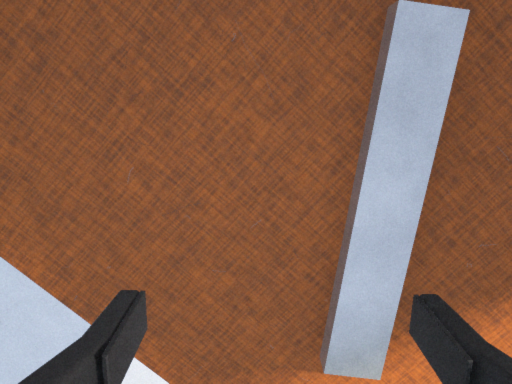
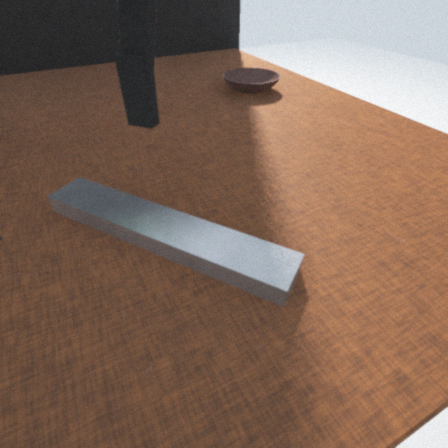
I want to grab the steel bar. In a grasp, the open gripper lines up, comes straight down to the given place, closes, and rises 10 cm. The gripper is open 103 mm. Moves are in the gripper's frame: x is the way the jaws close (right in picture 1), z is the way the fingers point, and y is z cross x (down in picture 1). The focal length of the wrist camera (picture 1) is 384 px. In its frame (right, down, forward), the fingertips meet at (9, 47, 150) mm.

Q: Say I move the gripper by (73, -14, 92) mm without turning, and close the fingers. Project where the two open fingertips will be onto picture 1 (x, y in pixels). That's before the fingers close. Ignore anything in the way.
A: (305, 211) and (472, 214)

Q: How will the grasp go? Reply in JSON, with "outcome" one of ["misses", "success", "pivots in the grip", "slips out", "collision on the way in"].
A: {"outcome": "misses"}
